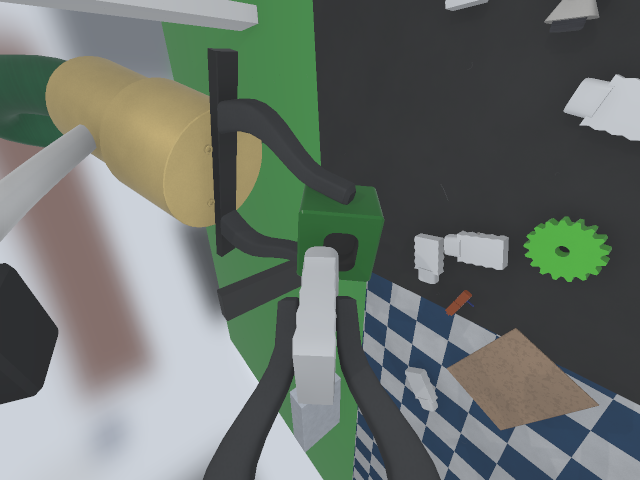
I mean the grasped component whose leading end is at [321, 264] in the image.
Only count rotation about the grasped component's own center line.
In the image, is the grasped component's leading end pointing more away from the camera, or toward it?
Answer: away
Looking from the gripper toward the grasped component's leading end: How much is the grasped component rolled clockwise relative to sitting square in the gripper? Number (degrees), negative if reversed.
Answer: 0
